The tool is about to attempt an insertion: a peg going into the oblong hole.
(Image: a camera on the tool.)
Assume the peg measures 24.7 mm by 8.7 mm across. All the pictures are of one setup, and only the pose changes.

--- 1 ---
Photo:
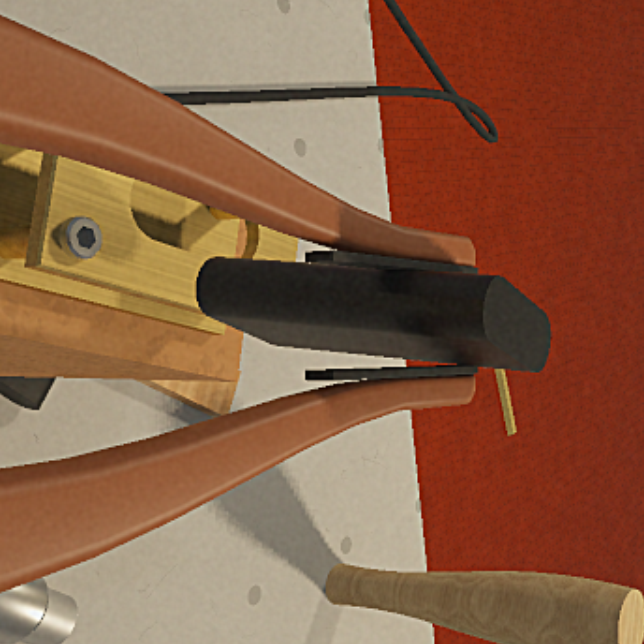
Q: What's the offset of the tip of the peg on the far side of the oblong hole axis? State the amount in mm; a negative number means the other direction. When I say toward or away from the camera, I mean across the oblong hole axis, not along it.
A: -8.9
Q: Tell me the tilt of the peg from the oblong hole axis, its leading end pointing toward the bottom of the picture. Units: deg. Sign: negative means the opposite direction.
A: -5.6
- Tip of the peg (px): (249, 303)
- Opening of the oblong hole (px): (199, 218)
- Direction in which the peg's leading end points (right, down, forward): [-0.93, -0.08, 0.37]

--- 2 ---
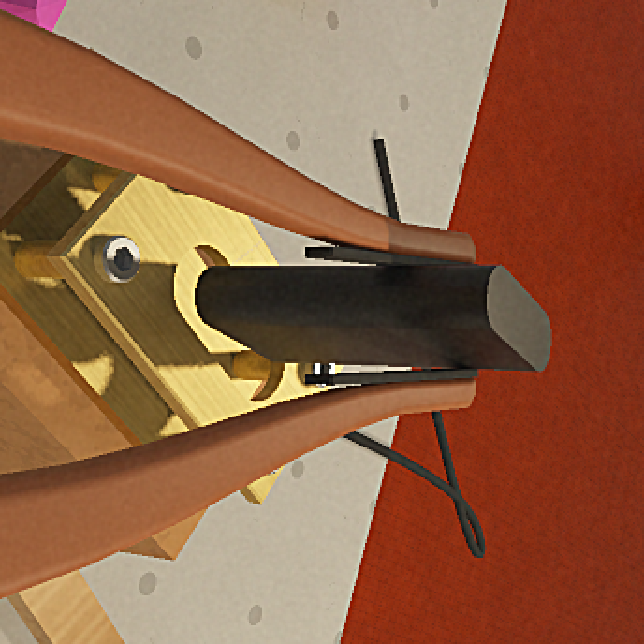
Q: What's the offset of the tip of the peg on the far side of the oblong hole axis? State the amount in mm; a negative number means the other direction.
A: +1.3
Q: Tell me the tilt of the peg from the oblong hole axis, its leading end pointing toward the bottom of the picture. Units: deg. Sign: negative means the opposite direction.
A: +0.3
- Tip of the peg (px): (246, 316)
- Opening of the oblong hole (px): (233, 326)
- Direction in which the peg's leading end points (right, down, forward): [-0.94, -0.02, 0.35]

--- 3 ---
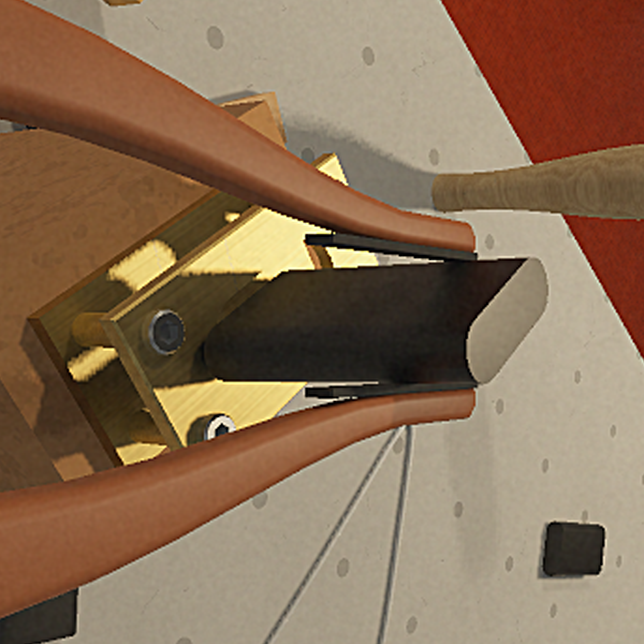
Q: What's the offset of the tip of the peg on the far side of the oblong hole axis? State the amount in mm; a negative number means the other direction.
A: -5.4
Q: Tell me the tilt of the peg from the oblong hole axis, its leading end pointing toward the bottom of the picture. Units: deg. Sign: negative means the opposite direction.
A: +2.1
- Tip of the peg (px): (258, 323)
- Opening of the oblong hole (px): (279, 301)
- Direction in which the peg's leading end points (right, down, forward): [-0.89, 0.01, 0.46]

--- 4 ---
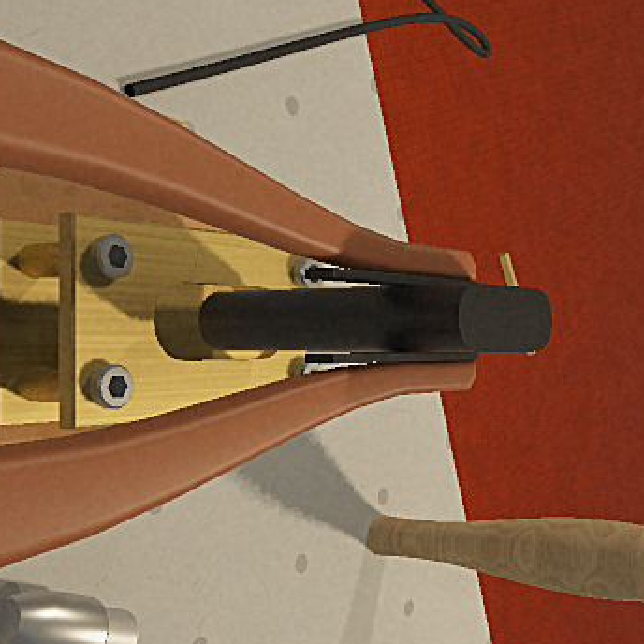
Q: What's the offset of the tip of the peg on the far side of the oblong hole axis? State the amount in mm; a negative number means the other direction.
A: 0.0
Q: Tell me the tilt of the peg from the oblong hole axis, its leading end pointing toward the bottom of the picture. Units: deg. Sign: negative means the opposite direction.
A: 0.0
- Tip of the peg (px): (260, 321)
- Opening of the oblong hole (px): (225, 322)
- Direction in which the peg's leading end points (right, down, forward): [-0.88, 0.00, 0.48]

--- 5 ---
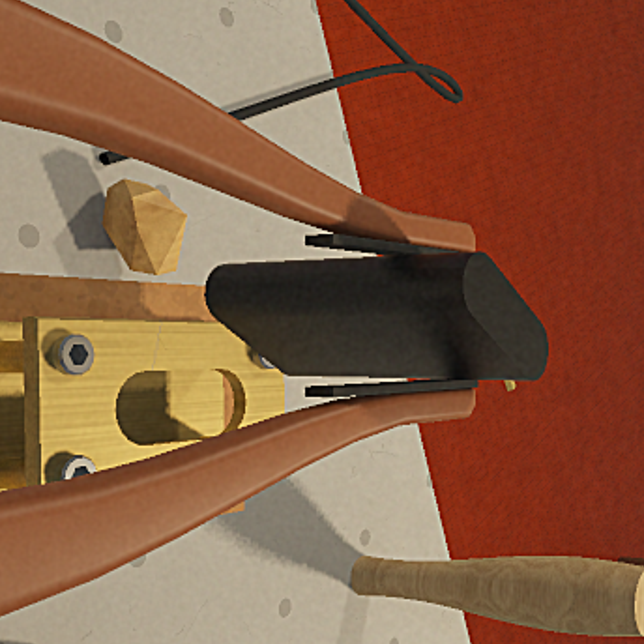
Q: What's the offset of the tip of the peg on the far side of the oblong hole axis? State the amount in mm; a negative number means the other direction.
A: -4.1
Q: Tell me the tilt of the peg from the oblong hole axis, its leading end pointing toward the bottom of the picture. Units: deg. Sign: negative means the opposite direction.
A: -1.8
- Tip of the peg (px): (260, 322)
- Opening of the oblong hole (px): (185, 405)
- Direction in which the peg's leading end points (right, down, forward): [-0.88, 0.00, 0.48]

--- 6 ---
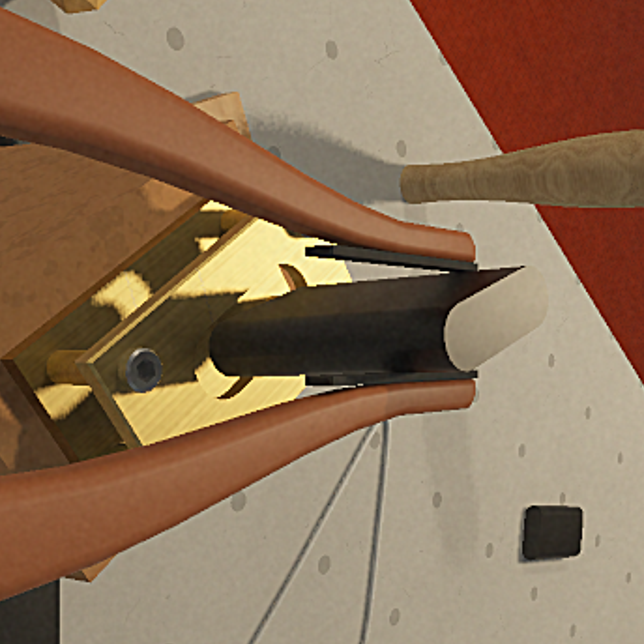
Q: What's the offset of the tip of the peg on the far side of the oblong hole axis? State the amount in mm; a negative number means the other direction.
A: +0.4
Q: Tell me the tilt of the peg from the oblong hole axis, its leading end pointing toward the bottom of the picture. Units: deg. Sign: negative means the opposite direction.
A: +3.0
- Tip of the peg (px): (270, 329)
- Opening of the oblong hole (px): (256, 329)
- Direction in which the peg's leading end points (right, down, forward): [-0.83, 0.04, 0.55]

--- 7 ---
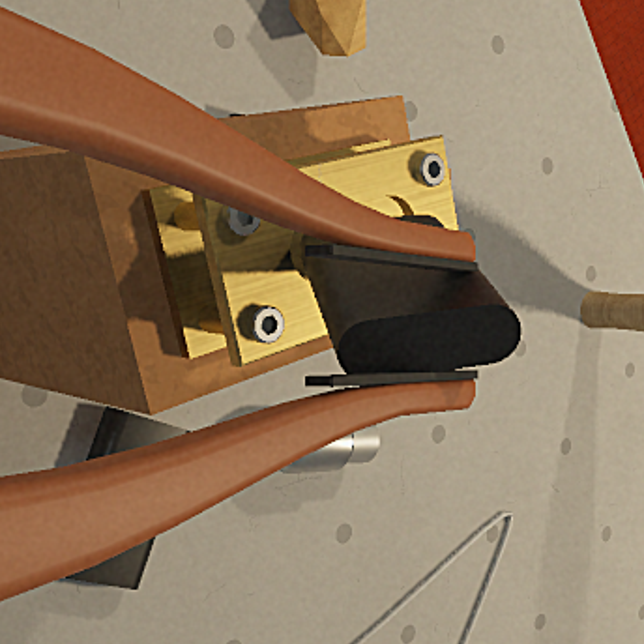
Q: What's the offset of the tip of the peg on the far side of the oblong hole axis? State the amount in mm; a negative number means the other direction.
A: -1.8
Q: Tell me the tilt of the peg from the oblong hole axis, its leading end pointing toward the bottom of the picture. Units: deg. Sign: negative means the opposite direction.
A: -17.1
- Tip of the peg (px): (374, 243)
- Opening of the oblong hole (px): (357, 238)
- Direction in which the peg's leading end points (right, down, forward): [-0.31, -0.38, 0.87]

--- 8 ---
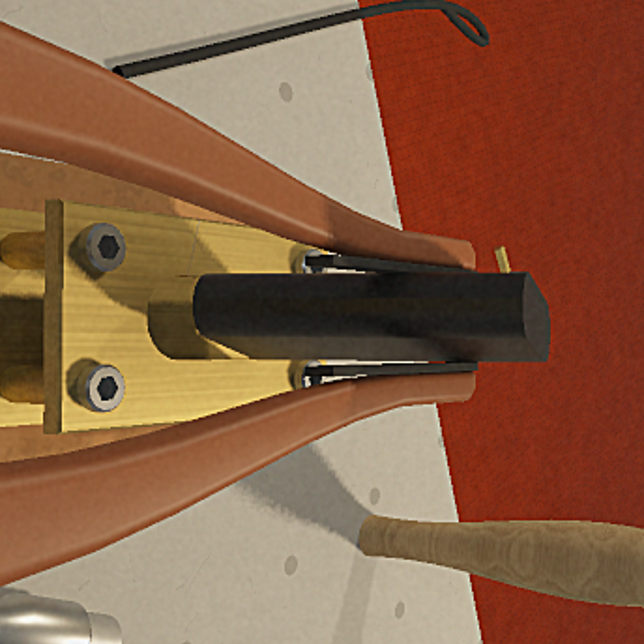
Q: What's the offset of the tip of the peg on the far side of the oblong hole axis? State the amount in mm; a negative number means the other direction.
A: -2.1
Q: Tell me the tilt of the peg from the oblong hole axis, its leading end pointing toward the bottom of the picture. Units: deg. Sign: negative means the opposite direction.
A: 0.0
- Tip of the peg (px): (233, 319)
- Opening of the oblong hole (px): (222, 319)
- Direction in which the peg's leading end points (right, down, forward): [-0.99, -0.01, 0.15]
